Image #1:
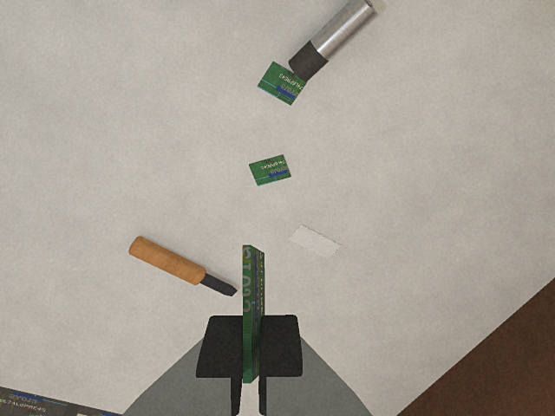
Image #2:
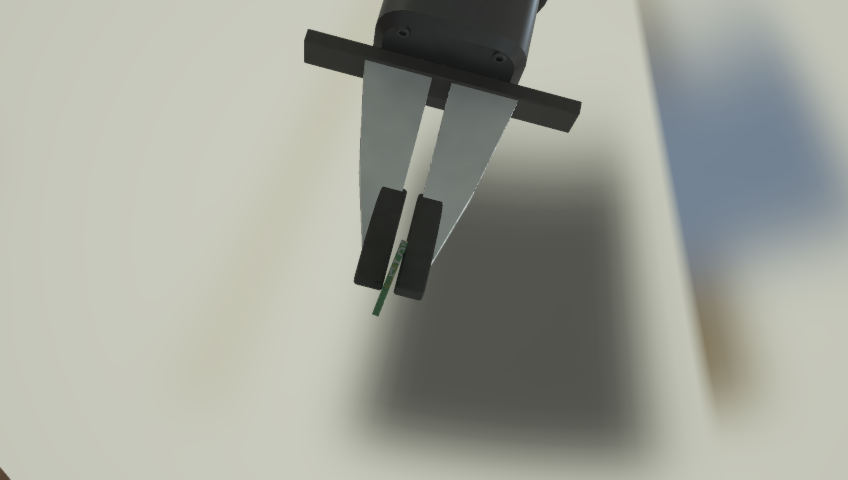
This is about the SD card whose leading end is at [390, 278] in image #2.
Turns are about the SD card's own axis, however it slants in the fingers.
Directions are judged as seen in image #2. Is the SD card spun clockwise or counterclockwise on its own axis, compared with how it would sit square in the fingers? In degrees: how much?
7° clockwise
